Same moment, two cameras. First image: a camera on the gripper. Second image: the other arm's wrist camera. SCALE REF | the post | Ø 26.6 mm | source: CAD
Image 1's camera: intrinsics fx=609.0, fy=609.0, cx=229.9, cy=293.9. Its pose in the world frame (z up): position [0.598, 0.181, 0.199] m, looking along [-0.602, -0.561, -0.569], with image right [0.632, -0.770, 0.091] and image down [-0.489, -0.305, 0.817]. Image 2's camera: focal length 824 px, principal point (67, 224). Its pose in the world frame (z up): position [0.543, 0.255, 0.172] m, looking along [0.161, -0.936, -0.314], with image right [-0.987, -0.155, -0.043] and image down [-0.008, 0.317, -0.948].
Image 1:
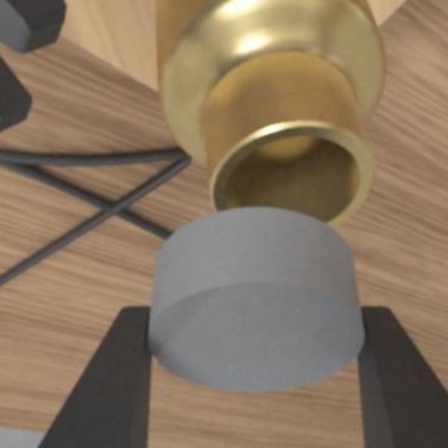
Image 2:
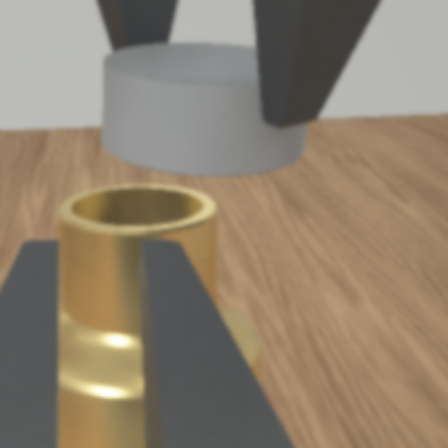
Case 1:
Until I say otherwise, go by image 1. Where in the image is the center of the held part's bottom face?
(253, 273)

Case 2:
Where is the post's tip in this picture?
(292, 190)

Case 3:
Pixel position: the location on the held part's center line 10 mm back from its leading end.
(255, 327)

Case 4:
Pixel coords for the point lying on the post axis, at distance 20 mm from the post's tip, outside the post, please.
(313, 291)

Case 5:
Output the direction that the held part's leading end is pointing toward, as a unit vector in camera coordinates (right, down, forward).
[0.00, -0.82, 0.57]

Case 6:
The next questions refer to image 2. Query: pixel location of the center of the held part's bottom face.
(201, 144)

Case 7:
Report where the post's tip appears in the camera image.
(137, 205)

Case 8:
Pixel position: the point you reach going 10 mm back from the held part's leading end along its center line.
(205, 82)

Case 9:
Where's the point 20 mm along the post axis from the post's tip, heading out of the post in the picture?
(134, 84)

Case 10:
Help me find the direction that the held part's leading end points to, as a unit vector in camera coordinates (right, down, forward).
[0.00, 0.92, 0.39]

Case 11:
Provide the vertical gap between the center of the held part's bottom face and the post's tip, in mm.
10 mm

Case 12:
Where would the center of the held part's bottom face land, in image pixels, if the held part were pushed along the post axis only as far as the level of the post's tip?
(200, 207)

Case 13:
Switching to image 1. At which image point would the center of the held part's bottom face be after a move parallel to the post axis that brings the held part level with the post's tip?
(246, 224)

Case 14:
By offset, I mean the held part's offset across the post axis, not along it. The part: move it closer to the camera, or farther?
Closer

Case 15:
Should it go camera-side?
Yes.

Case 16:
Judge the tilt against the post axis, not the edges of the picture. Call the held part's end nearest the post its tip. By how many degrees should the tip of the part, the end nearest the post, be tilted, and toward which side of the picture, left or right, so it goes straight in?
5.1° to the left

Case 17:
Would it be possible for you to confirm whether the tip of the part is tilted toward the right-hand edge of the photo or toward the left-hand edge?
It is tilted toward the right-hand edge.

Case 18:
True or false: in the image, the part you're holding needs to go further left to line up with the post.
False

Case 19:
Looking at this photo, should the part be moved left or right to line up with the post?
It should be moved right.

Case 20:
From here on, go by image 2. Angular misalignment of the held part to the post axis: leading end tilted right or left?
left

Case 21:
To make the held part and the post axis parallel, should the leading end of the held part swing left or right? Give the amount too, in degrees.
right, 3.1 degrees
